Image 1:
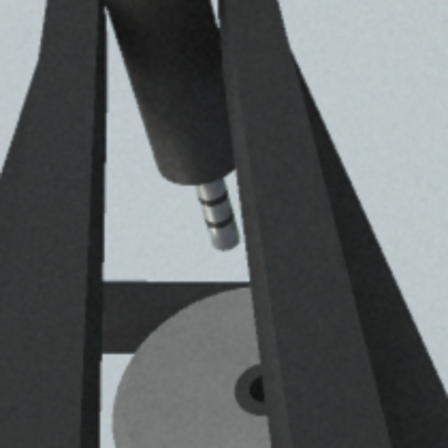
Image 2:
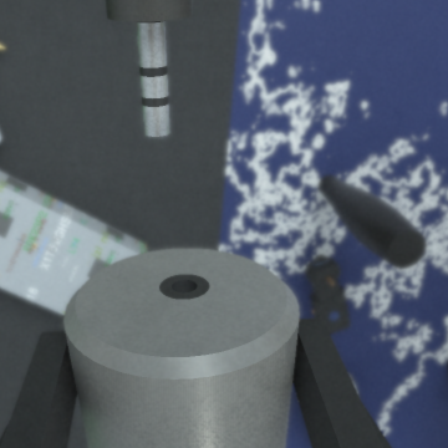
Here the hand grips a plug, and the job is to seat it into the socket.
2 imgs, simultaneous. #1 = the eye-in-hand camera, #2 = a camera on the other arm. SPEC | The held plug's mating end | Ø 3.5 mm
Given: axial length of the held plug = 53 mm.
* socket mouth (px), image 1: [265, 388]
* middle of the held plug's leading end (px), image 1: [226, 243]
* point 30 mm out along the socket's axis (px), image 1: [217, 221]
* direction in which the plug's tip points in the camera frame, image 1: [0.23, 0.81, 0.54]
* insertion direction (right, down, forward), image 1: [0.23, 0.81, 0.54]
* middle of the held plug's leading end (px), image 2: [157, 136]
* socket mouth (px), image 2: [184, 286]
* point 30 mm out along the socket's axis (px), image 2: [176, 82]
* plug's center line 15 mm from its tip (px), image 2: [149, 6]
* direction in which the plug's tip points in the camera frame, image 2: [0.03, 0.79, 0.61]
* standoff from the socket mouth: 24 mm
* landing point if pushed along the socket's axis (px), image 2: [166, 289]
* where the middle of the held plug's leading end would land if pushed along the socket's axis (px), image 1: [262, 370]
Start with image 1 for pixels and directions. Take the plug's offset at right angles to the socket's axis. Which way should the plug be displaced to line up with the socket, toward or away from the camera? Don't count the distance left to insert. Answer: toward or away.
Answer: toward
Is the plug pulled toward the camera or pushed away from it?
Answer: pushed
